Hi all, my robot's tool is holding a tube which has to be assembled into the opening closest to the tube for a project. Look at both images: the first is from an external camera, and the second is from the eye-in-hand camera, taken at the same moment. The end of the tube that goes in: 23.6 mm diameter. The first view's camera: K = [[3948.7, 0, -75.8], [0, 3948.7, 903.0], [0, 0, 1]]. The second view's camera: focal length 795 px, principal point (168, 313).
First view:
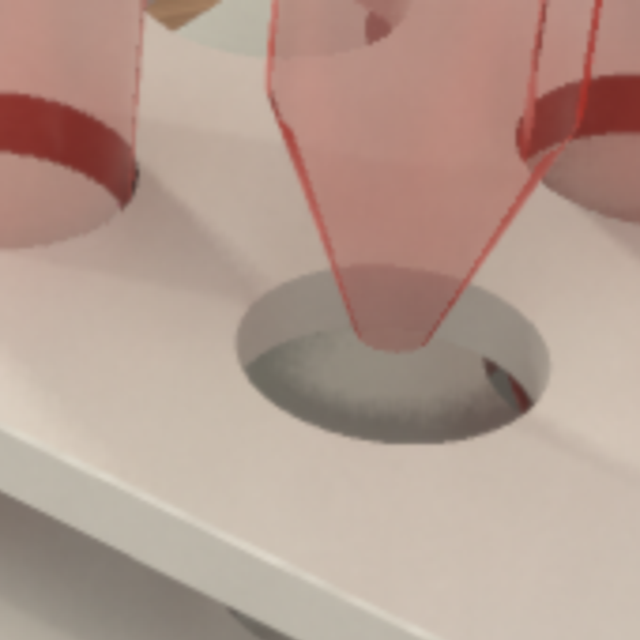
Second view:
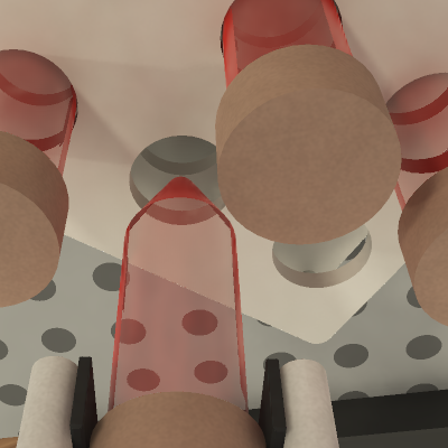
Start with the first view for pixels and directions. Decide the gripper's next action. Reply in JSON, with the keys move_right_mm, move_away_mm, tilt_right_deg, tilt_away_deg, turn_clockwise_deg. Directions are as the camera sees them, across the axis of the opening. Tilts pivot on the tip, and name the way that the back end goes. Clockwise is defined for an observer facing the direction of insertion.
{"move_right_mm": 0.2, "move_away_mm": 0.1, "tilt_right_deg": 0, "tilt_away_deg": 0, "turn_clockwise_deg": 0}
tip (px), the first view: (392, 331)
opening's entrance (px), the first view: (392, 352)
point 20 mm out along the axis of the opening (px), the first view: (422, 127)
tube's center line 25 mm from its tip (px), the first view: (430, 44)
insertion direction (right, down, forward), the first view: [-0.03, 0.74, 0.67]
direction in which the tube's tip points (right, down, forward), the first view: [-0.03, 0.74, 0.67]
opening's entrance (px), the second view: (181, 182)
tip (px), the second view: (180, 187)
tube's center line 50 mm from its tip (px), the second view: (179, 340)
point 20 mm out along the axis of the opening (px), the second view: (181, 234)
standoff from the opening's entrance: 2.0 mm
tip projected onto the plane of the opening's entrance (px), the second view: (180, 182)
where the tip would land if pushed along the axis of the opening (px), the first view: (389, 352)
